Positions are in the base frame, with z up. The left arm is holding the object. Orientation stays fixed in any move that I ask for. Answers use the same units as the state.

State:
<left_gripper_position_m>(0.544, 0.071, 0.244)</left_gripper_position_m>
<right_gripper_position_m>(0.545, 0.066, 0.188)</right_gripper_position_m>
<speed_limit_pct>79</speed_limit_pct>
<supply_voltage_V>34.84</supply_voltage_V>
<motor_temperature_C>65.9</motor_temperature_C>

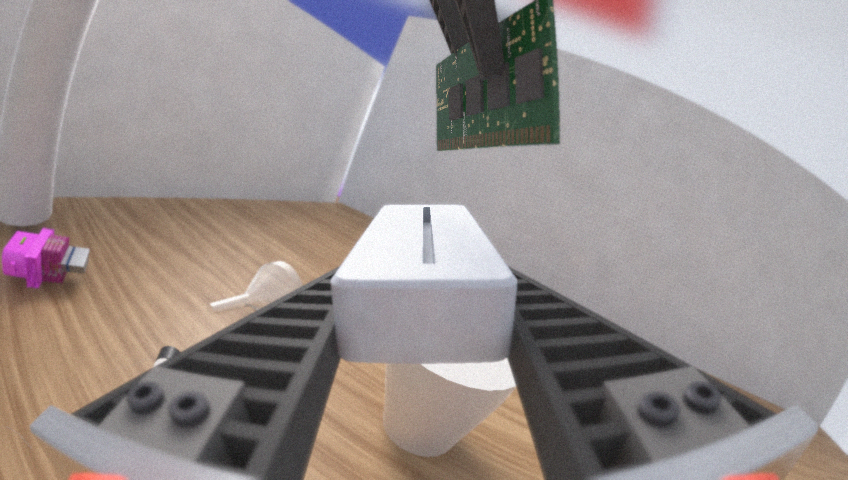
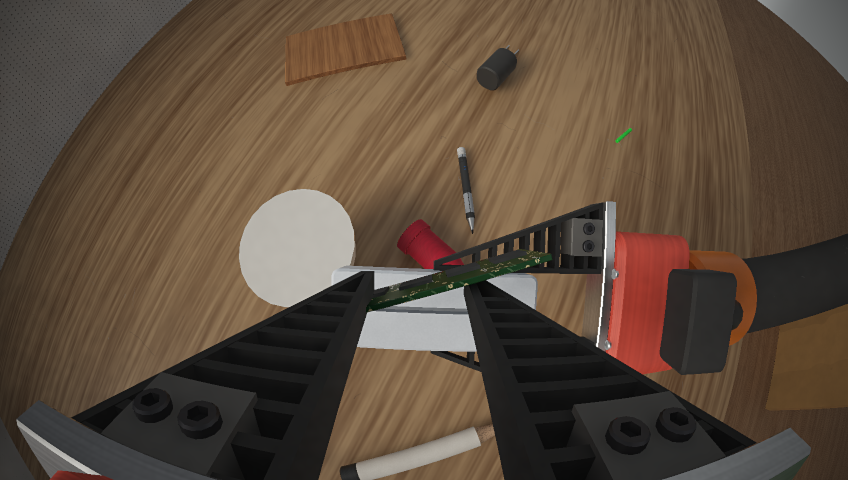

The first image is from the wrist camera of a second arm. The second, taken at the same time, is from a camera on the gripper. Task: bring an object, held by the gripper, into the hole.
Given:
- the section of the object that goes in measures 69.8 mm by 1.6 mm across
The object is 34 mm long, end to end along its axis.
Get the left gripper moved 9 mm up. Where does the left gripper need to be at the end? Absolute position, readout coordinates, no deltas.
(0.544, 0.071, 0.253)
